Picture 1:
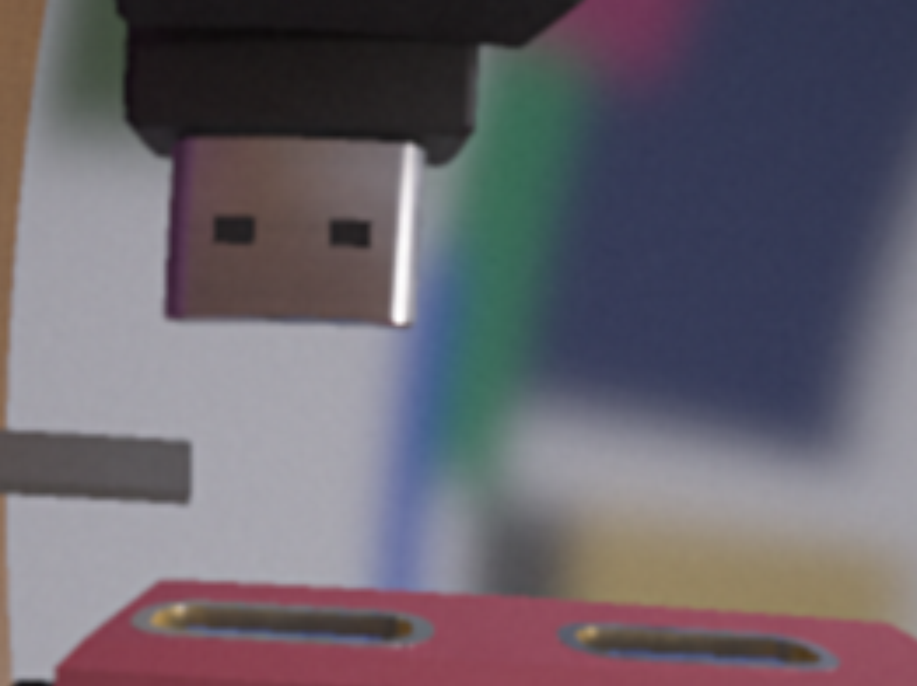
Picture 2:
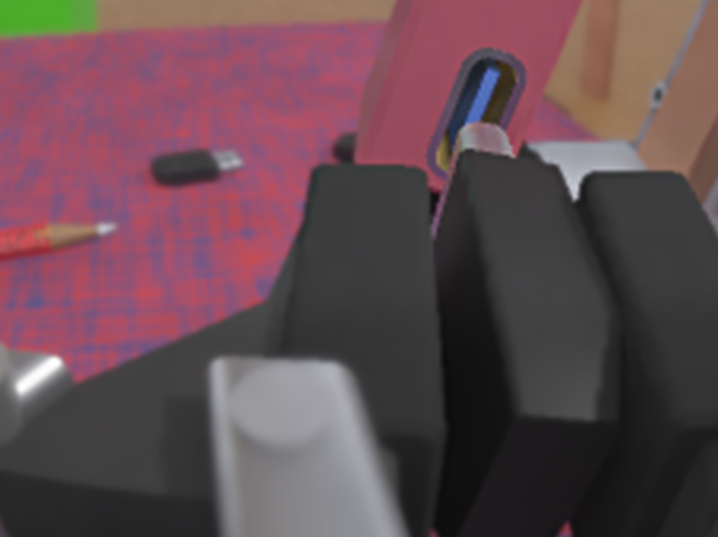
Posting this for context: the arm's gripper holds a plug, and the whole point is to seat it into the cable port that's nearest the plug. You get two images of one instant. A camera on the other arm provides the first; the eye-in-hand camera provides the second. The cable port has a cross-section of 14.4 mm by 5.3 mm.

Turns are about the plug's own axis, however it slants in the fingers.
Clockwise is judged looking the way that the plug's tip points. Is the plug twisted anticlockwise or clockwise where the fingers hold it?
Clockwise

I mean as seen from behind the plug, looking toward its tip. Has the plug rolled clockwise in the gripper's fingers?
Yes

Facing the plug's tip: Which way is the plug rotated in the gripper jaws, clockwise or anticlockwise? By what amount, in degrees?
Anticlockwise, 10°

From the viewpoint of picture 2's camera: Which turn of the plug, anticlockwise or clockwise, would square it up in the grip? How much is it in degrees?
Anticlockwise, 10°
